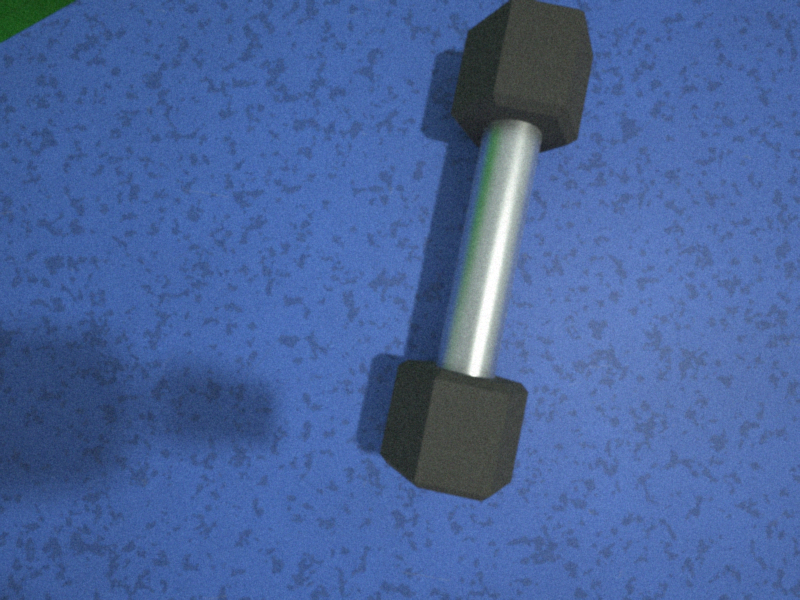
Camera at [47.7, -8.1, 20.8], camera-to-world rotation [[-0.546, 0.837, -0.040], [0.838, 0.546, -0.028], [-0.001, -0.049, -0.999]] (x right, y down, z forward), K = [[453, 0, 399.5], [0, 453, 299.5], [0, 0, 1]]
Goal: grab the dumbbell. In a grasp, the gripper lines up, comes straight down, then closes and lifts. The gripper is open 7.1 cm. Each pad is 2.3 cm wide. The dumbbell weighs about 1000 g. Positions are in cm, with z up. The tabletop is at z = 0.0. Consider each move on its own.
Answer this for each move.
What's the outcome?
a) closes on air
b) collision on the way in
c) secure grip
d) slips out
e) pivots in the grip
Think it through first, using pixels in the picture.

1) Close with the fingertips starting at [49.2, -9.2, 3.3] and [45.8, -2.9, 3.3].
Open fingertips: [355, 340] and [539, 356]
Their height above the table: 3.3 cm
Way in: clear.
The fingers overlap it by 1.4 cm from their tips.
They meet a corner or a slope.
That's too steep for friction to hold.
Answer: d

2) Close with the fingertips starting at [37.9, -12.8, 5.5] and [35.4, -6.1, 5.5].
Open fingertips: [441, 12] and [641, 56]
Their height above the table: 5.5 cm
Way in: clear.
Between the pads: nothing. They close 0.8 cm short of it.
Answer: a
